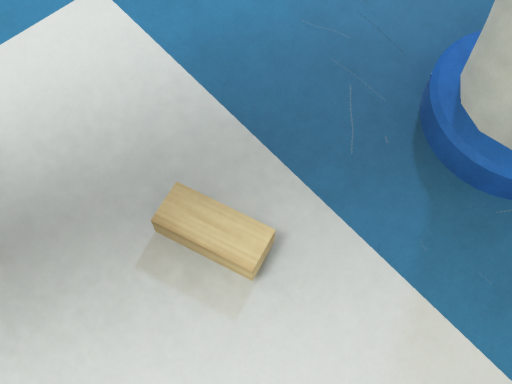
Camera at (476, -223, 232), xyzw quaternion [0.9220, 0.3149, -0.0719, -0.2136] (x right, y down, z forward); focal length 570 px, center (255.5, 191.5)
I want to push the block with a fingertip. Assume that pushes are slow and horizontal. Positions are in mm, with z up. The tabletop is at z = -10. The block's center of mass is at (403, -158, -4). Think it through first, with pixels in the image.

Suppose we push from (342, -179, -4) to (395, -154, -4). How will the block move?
Center of mass: (213, 230)
Path: (83, 189) to (204, 214)
Looking along the push, its line passes 7 mm left of the center of mass.
Pushing on the left turns it clockwise.
Answer: It slides, and turns clockwise by about 5° (seen from above).
